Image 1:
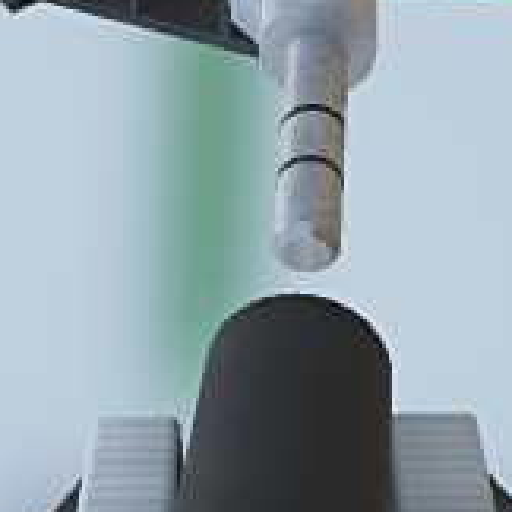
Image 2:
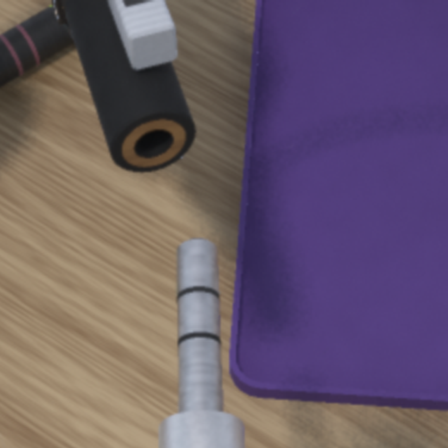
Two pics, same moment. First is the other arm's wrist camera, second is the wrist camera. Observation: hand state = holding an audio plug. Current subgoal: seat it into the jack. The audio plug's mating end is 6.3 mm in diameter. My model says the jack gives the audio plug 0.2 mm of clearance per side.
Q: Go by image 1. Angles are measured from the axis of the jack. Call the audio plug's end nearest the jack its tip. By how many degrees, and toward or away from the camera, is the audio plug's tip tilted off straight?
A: 15 degrees, away from the camera.
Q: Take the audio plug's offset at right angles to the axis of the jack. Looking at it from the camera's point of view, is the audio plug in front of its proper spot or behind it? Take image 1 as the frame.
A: behind
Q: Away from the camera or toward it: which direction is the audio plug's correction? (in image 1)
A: Toward the camera.
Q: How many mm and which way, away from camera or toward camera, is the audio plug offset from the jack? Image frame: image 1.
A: 1 mm away from the camera.
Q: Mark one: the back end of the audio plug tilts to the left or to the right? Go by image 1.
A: left
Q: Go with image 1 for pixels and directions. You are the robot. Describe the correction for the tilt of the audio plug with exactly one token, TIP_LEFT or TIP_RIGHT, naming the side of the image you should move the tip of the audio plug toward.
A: TIP_LEFT
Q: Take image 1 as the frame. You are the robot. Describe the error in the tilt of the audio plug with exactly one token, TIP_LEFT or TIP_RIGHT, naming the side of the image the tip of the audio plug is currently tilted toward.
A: TIP_RIGHT
